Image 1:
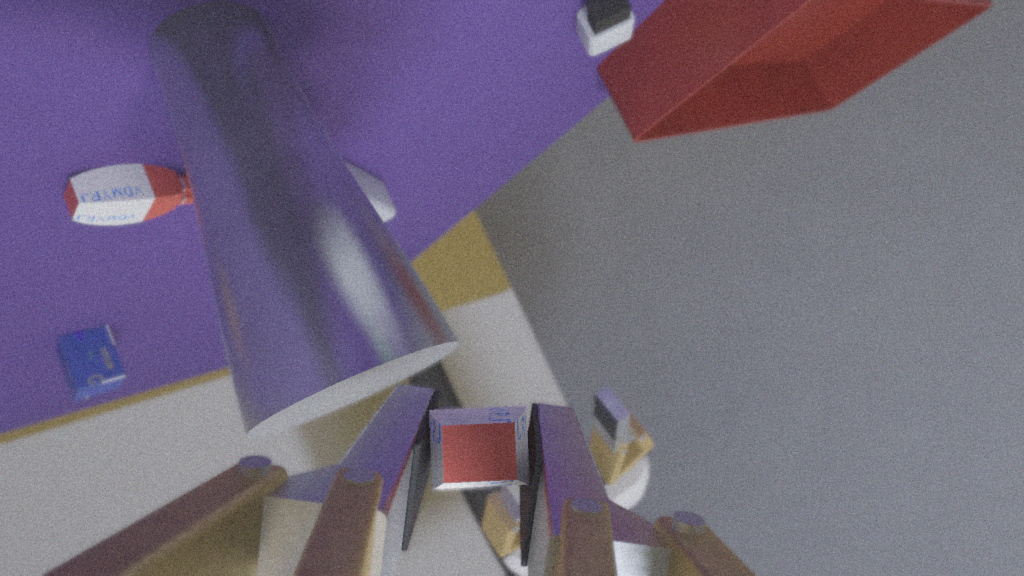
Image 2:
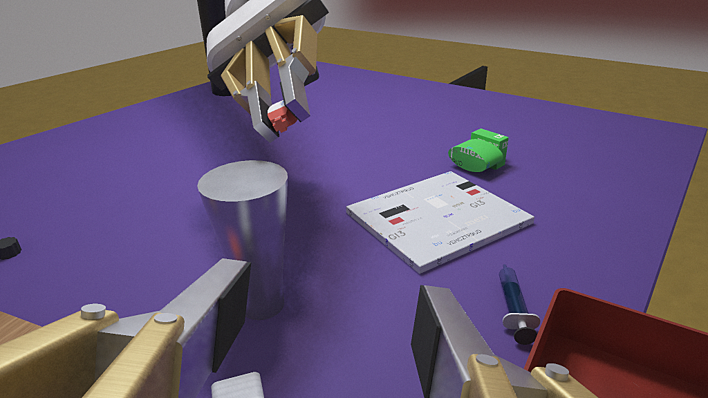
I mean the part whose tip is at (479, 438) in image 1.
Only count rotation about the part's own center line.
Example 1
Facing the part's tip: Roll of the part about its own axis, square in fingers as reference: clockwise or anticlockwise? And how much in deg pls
Clockwise, 10 degrees
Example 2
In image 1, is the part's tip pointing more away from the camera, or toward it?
Away
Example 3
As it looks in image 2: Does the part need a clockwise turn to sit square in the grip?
No
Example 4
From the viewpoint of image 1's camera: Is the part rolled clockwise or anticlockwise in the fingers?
Anticlockwise
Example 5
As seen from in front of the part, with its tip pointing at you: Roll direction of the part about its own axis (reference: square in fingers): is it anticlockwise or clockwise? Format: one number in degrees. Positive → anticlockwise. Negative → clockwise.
-10
